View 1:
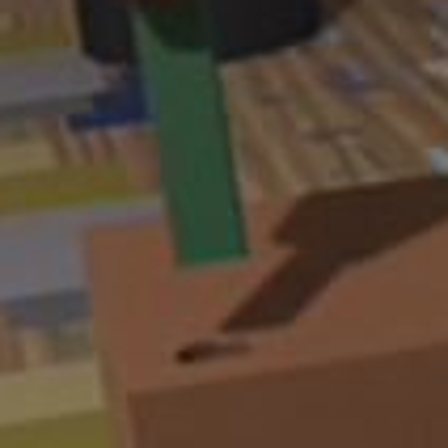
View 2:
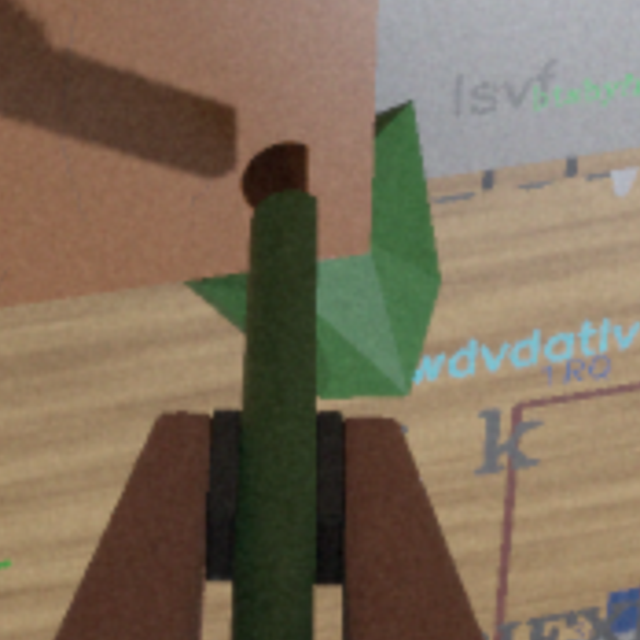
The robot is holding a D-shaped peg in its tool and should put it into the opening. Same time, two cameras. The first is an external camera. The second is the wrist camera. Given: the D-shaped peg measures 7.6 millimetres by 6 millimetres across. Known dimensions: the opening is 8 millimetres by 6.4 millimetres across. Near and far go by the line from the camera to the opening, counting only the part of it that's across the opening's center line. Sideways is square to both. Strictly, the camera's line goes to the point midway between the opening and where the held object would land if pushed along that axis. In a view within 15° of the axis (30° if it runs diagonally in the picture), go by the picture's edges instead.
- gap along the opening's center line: 9.1 mm
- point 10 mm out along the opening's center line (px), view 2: (310, 240)
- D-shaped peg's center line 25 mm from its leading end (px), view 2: (288, 406)
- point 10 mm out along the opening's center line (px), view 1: (201, 259)
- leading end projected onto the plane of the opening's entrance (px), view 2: (267, 171)
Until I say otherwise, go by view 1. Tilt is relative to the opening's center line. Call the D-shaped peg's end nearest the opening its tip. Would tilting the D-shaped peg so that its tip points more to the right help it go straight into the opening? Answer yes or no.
no
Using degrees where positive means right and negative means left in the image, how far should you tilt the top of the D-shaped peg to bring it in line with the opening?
1.8°
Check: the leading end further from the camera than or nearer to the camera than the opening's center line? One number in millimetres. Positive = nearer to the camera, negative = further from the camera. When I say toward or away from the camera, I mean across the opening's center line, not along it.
-1.6
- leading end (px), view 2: (292, 225)
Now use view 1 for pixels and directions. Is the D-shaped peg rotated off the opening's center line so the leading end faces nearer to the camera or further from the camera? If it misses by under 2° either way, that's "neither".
nearer
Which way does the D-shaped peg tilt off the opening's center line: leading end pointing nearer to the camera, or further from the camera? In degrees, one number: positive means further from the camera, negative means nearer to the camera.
-15.2
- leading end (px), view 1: (212, 262)
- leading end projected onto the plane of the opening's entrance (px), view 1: (223, 344)
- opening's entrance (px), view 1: (214, 351)
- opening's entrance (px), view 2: (283, 179)
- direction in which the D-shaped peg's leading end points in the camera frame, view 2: [0.04, -0.62, 0.78]
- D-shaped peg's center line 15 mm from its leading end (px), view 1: (188, 117)
